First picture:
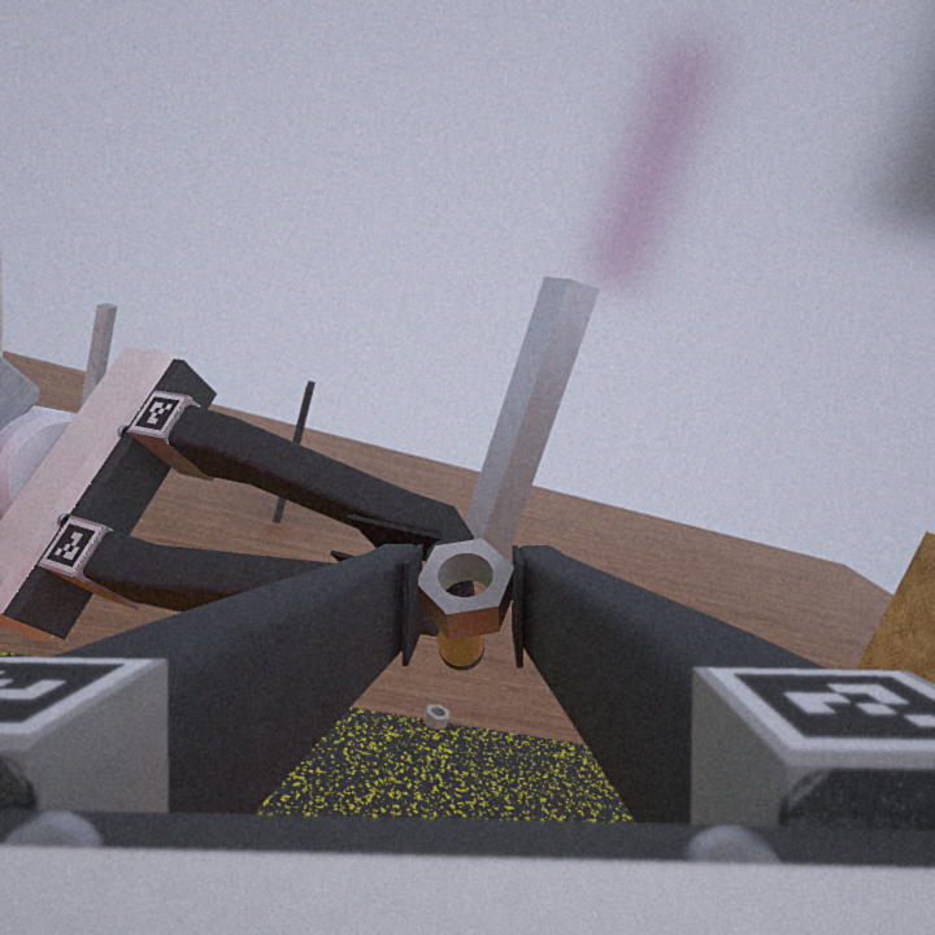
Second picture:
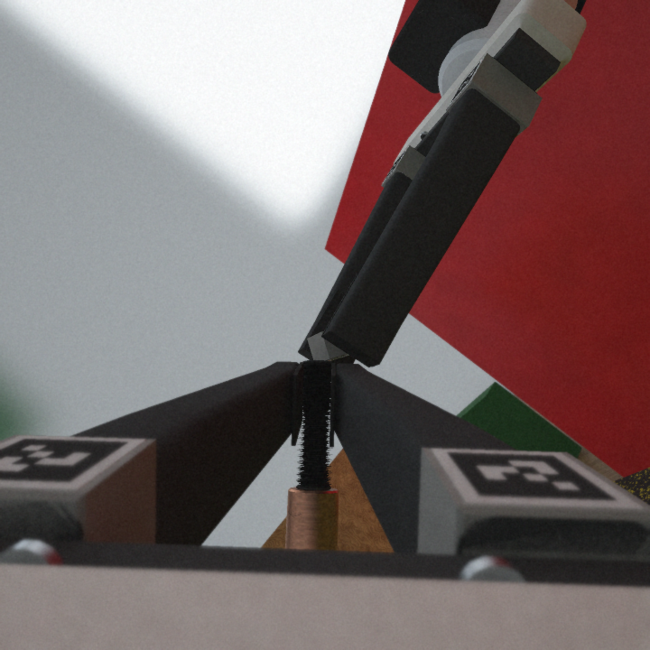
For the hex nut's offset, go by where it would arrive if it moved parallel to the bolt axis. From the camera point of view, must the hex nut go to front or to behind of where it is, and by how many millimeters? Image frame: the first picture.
To behind, 12 mm

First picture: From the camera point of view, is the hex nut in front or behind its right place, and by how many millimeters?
In front, 12 mm

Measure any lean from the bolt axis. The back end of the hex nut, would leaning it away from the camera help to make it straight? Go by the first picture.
No

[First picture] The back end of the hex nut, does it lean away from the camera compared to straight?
Yes

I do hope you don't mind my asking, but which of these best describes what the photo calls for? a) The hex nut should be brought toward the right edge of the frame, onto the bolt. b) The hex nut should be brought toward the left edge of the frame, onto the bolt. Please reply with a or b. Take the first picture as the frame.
b

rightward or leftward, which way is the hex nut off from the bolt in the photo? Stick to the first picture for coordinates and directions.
rightward

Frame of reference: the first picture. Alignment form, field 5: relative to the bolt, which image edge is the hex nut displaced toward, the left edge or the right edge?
Right edge
